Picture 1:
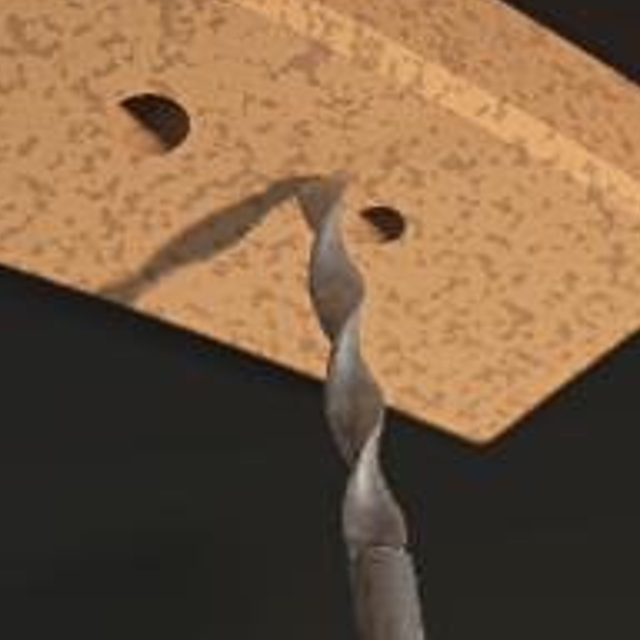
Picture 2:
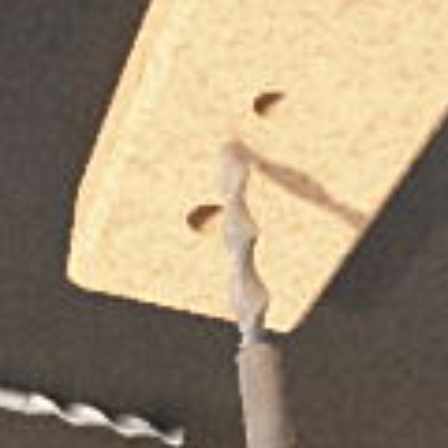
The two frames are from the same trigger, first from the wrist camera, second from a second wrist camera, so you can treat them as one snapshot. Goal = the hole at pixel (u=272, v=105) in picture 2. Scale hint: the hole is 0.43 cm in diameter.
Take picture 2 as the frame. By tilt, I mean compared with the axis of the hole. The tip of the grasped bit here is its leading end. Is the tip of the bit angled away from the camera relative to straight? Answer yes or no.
yes
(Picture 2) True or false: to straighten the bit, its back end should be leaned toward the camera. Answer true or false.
false
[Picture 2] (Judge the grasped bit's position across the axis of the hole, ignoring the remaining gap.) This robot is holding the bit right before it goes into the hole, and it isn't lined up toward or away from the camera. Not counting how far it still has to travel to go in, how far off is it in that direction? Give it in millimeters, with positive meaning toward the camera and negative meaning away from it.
-5.5 mm
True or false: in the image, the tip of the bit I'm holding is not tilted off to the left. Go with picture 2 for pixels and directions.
False
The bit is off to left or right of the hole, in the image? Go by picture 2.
Left
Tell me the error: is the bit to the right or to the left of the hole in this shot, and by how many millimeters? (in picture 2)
To the left, 4.8 millimeters
